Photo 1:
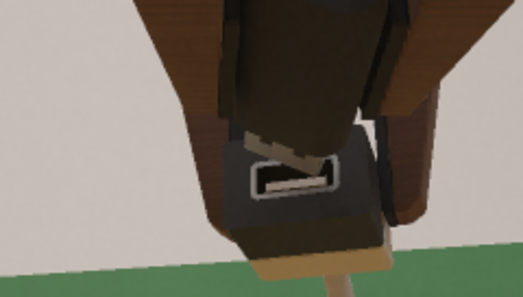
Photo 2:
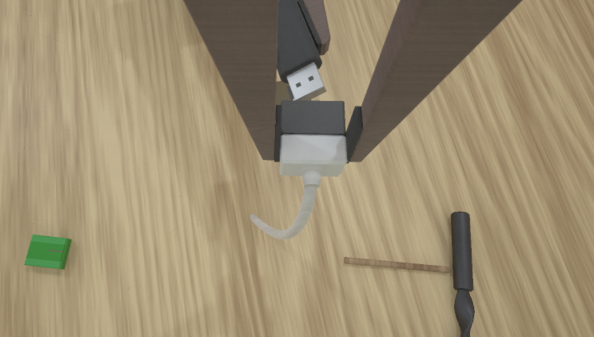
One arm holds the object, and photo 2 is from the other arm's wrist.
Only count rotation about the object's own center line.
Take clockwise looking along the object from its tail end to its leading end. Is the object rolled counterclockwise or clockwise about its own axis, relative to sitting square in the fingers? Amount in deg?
clockwise, 24 degrees

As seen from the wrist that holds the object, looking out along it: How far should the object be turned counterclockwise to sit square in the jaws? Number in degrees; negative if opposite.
24

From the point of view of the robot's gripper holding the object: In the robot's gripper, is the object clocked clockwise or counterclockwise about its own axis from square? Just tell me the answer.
clockwise

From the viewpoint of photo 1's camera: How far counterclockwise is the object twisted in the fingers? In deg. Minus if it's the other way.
-24

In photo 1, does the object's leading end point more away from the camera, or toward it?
away
